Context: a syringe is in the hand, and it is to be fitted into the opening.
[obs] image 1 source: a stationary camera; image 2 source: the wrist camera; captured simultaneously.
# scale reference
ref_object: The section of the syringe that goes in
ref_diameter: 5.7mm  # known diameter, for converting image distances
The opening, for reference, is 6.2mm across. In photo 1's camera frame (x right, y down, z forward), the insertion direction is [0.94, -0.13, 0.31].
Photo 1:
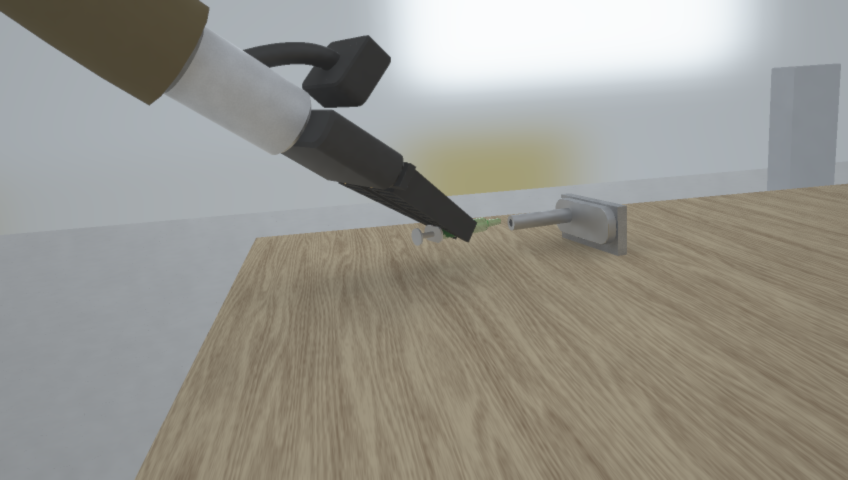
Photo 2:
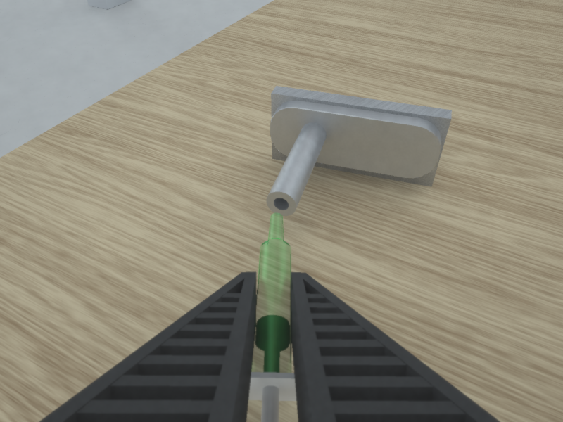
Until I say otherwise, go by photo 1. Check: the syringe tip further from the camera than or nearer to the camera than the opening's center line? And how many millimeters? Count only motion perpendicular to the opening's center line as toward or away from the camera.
2 mm nearer

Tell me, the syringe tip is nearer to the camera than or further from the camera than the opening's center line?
nearer
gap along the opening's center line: 11 mm
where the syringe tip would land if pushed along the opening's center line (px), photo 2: (285, 198)

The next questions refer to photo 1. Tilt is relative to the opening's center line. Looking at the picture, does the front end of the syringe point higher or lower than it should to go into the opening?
higher

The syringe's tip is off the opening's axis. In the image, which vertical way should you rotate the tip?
Down

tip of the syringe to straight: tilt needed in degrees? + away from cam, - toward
-16°

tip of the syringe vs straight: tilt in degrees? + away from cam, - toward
+16°
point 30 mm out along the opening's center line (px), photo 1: (476, 227)
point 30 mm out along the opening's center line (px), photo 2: (255, 258)
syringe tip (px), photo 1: (499, 221)
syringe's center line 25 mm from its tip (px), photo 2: (275, 268)

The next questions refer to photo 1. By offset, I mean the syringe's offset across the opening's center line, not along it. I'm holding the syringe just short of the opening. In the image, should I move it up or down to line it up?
down

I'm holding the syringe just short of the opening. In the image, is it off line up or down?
up
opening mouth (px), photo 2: (281, 204)
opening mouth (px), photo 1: (510, 222)
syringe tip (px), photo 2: (276, 217)
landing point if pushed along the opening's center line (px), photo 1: (511, 219)

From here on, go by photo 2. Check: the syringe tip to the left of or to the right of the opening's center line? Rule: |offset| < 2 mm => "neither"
neither

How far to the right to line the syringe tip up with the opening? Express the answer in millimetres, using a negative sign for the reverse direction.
-1
